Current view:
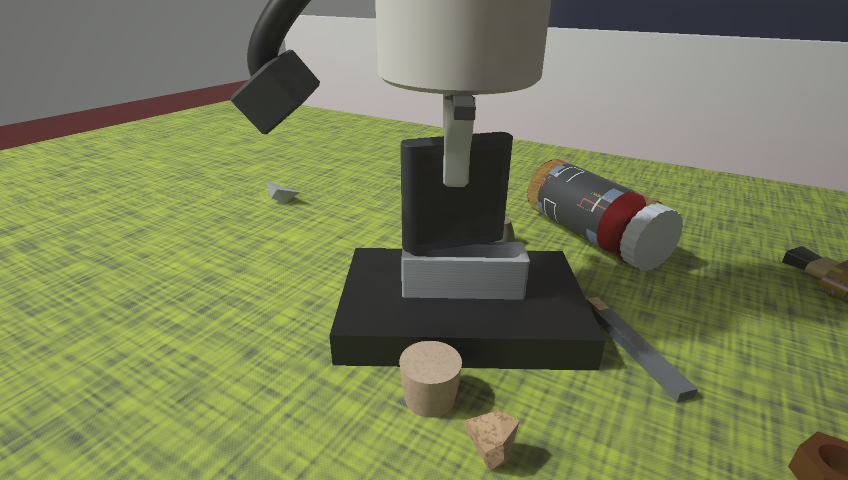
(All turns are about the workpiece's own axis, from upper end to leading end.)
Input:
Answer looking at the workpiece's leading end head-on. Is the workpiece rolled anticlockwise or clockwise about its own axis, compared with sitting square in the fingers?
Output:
Clockwise
